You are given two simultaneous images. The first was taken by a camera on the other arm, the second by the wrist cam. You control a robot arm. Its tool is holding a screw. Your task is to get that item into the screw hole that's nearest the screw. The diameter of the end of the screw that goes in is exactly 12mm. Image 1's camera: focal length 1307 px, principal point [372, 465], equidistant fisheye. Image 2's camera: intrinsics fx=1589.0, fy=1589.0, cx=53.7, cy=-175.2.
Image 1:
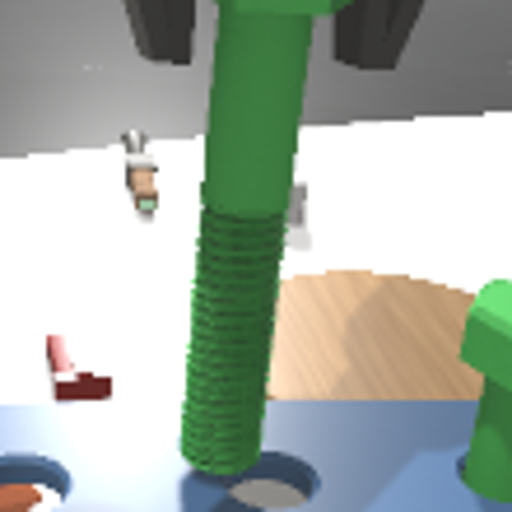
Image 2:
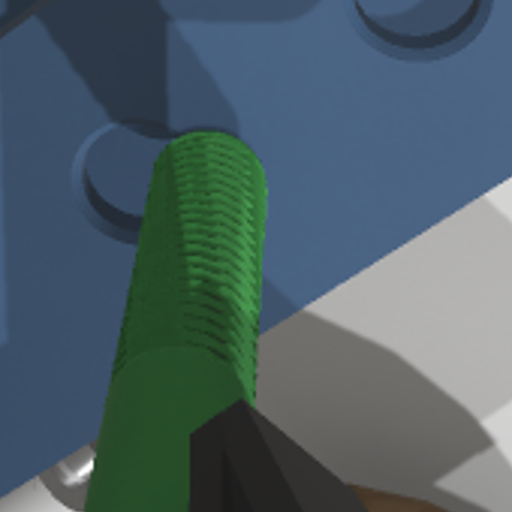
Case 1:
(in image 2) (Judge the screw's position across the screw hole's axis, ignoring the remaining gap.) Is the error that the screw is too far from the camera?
No
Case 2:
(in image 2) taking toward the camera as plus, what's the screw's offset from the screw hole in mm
+3.1 mm
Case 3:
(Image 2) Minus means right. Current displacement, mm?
-7.1 mm
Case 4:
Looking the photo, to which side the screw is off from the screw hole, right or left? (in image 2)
Right
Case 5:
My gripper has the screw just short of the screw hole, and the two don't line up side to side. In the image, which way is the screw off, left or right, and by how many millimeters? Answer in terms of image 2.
Right, 7.1 mm
